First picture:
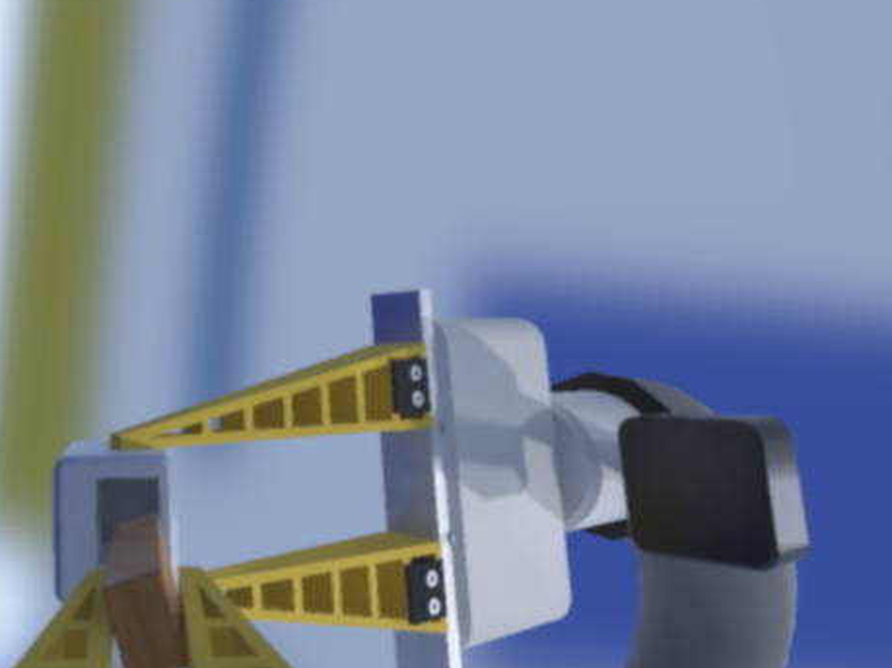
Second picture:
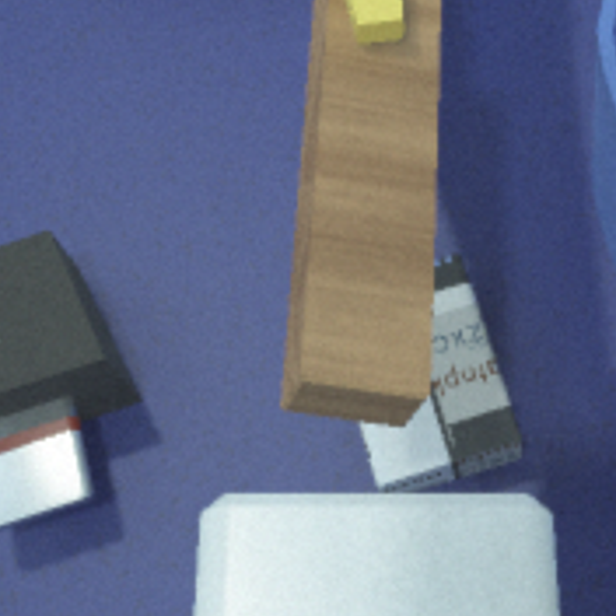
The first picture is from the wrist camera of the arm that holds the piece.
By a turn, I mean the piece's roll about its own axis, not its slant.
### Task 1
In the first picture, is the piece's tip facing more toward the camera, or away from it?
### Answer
Away
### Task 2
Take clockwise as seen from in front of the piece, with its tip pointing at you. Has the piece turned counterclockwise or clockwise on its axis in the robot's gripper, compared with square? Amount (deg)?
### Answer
Clockwise, 15 degrees
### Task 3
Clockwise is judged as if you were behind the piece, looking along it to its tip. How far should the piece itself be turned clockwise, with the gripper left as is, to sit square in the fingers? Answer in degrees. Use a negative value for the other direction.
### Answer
15
